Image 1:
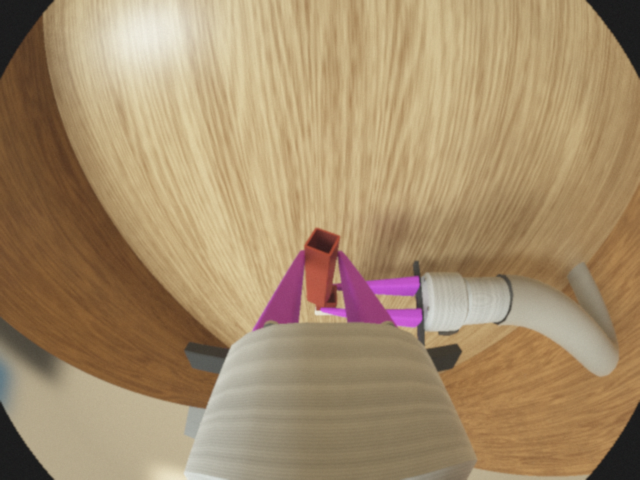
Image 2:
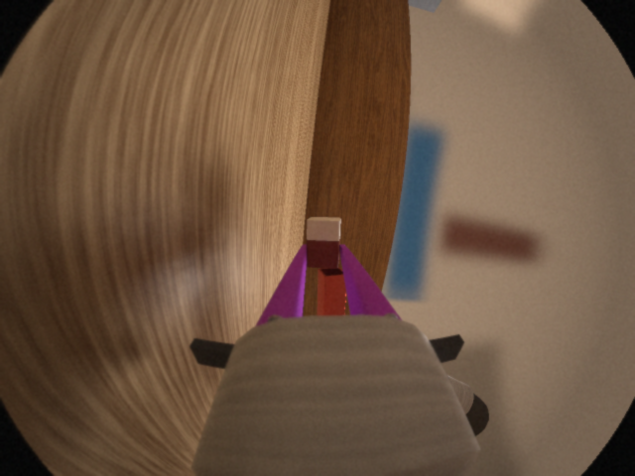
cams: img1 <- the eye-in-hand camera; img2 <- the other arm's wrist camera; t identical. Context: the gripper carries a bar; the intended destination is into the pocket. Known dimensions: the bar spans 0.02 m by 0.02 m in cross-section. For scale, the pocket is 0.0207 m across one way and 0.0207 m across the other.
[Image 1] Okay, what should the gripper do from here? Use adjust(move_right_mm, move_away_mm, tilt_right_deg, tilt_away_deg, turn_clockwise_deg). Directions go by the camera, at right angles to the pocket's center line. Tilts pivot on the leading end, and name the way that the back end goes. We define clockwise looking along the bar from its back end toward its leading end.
adjust(7.6, 7.6, 0, 0, -24)

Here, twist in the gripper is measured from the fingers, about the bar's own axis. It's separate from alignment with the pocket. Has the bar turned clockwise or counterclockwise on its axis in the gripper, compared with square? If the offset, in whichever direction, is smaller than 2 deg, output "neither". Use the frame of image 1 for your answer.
Clockwise
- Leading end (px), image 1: (319, 296)
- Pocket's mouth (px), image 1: (326, 294)
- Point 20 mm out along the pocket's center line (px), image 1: (327, 286)
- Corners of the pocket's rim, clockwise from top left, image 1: (317, 285), (335, 286), (336, 303), (316, 302)
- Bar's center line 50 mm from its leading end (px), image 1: (320, 272)
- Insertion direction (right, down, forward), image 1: [-0.03, 0.62, 0.78]
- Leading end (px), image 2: (332, 271)
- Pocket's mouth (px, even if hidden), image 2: (323, 263)
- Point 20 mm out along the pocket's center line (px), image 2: (322, 286)
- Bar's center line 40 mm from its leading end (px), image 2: (330, 312)
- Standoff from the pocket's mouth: 9.5 mm
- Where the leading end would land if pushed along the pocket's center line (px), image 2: (332, 260)
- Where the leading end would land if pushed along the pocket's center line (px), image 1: (318, 299)

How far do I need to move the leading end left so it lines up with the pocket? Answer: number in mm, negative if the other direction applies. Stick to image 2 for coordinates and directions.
7.5

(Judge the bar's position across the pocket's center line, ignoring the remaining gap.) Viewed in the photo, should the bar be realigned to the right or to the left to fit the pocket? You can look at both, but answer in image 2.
Left
